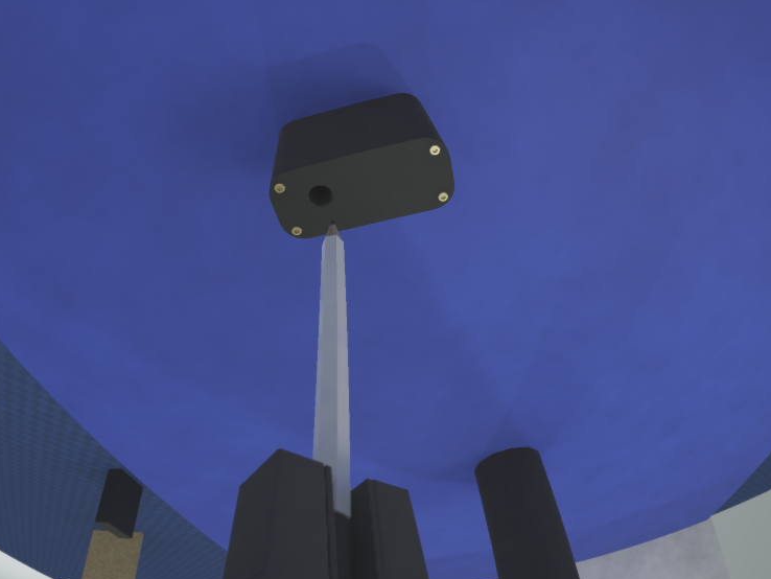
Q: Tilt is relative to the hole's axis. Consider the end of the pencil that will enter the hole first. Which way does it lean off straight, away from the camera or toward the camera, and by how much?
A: Away from the camera, 7°
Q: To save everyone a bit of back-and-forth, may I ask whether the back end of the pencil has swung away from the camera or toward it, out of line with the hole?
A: Toward
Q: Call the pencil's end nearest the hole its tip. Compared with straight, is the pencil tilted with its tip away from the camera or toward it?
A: It's tilted with its tip away from the camera.
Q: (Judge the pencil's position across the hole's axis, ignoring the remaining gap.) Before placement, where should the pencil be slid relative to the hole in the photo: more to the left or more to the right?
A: It should be slid more to the left.
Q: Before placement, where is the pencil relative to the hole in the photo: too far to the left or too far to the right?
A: It's too far to the right.
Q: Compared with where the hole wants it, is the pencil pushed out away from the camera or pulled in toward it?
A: Pushed out
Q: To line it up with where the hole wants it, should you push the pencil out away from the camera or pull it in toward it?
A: Pull in
